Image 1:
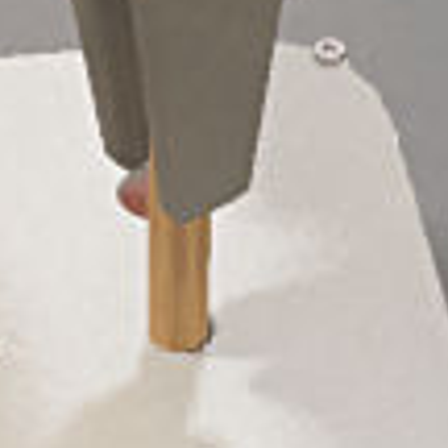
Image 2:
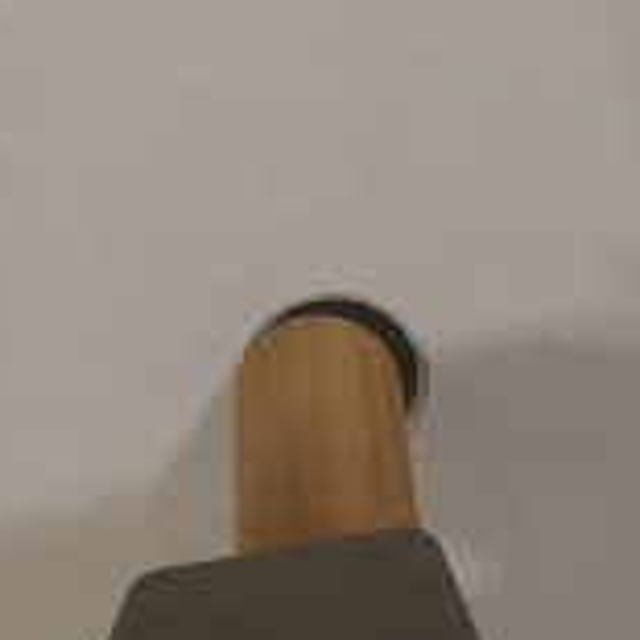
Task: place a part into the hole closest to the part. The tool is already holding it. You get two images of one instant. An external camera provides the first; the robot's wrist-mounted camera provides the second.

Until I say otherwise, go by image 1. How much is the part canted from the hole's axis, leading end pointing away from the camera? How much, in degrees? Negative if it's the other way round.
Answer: 2
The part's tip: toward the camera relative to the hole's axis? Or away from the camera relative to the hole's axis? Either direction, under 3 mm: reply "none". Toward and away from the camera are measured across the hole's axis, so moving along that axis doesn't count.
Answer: none
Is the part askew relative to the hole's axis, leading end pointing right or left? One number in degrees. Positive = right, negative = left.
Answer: -1
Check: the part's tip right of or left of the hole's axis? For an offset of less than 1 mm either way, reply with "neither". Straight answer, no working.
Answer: neither
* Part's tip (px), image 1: (177, 329)
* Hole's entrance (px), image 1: (182, 327)
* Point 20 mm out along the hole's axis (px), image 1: (180, 191)
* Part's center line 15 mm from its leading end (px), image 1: (179, 230)
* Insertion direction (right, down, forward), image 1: [-0.01, 0.75, 0.66]
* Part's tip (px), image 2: (317, 392)
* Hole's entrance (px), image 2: (334, 383)
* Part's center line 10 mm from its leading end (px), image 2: (326, 513)
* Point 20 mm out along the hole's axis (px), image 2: (350, 632)
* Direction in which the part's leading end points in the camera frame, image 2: [-0.02, -0.30, 0.95]
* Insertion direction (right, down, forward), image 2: [0.00, -0.27, 0.96]
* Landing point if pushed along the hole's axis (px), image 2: (317, 389)
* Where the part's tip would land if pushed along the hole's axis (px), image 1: (177, 331)
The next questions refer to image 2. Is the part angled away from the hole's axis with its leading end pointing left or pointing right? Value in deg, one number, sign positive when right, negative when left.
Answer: -1
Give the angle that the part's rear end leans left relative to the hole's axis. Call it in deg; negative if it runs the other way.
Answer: -1
